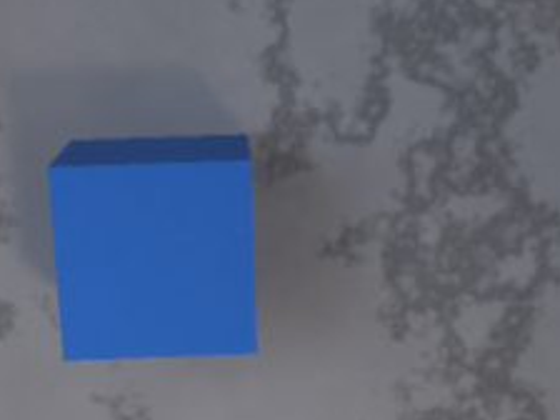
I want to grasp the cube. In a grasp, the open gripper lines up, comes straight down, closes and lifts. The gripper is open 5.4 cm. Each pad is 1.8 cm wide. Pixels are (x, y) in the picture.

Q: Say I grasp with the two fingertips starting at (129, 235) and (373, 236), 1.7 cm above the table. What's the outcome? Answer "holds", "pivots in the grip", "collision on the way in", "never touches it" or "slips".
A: collision on the way in
